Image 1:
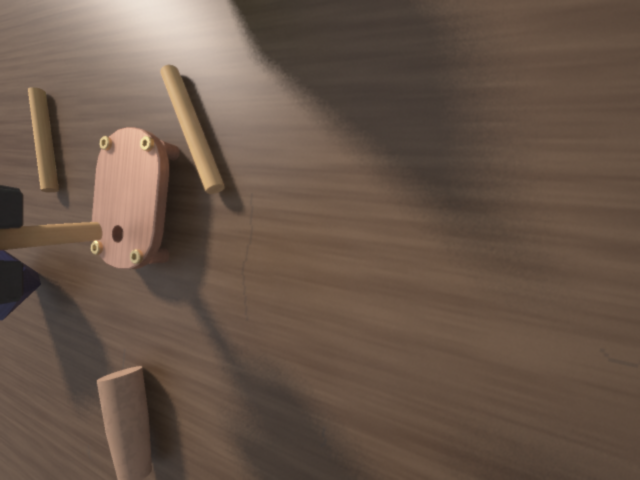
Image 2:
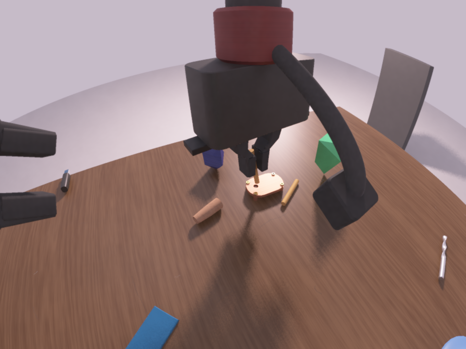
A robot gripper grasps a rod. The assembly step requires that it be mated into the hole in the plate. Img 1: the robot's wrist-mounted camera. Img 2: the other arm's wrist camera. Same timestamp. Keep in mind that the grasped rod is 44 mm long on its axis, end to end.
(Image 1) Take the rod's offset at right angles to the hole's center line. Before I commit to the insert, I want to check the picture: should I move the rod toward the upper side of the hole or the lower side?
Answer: Move it toward the lower side in the picture.

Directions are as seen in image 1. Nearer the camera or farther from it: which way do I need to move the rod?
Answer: Farther from it.

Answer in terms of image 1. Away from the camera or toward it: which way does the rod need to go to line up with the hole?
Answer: away

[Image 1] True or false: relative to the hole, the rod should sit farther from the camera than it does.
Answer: True

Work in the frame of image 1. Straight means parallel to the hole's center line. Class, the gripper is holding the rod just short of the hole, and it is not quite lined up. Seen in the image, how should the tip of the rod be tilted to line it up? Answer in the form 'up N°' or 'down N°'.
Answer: down 7.8°

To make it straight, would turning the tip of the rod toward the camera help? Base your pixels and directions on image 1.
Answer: No

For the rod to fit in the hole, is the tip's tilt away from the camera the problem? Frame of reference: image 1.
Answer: No

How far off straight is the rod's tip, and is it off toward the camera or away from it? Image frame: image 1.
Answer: 7.5°, toward the camera
